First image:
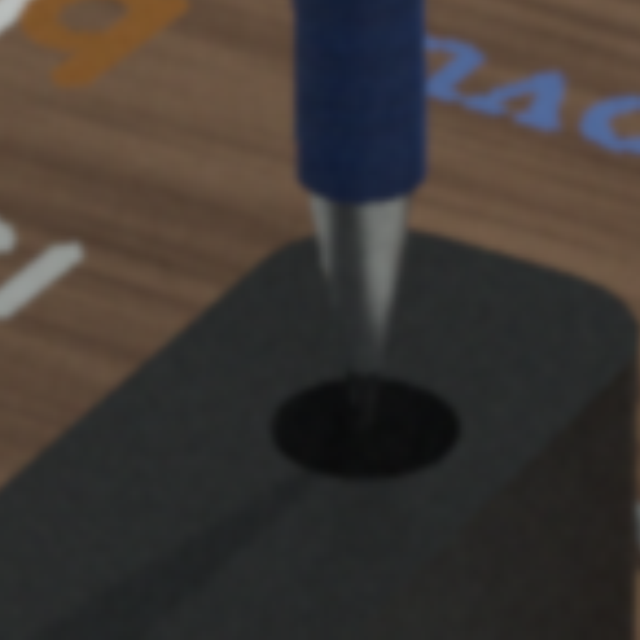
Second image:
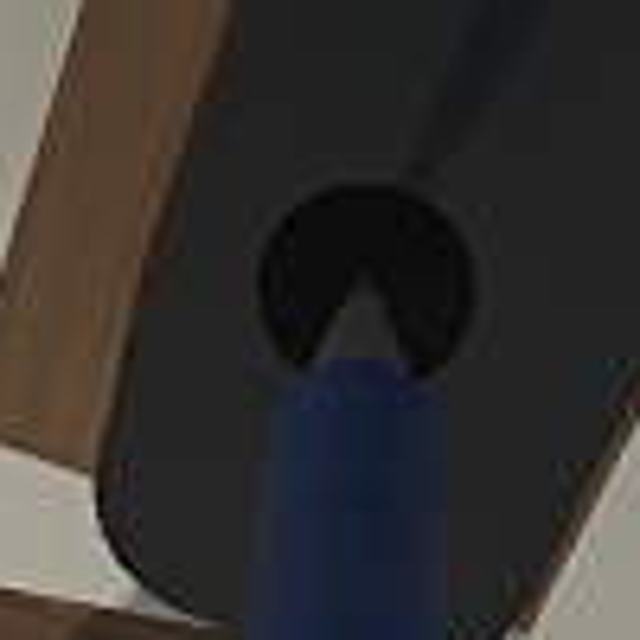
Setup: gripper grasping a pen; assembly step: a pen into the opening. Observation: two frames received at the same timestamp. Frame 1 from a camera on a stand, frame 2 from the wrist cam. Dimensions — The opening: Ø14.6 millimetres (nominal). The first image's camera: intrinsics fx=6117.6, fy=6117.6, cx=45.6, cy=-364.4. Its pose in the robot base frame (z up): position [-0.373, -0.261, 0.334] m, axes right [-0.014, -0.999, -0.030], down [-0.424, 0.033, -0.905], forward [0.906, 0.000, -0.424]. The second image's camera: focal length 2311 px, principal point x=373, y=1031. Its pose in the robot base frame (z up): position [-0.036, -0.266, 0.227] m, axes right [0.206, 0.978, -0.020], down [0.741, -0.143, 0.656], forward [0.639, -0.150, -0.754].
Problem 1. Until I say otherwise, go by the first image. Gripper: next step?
It's lined up and straight, so slide it straight in.
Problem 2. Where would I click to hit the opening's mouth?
x=365, y=428
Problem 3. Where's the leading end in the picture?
x=364, y=426
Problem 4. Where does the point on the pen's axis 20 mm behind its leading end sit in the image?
x=361, y=198
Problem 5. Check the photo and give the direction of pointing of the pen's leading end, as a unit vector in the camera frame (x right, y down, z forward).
[0.03, 0.91, 0.42]
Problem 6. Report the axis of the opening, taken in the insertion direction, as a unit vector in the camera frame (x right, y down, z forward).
[0.03, 0.91, 0.42]
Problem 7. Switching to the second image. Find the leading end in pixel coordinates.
x=364, y=279
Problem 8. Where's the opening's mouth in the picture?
x=366, y=292
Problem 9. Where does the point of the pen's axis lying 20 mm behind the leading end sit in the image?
x=357, y=418
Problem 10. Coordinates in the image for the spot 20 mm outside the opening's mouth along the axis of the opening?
x=359, y=430
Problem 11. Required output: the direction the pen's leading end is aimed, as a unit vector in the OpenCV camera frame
[0.02, -0.66, 0.75]
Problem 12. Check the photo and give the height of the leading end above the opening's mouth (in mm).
1
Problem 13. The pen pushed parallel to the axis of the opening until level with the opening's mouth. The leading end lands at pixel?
x=364, y=272
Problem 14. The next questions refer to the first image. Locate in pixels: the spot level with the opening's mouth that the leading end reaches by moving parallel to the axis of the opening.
x=364, y=437
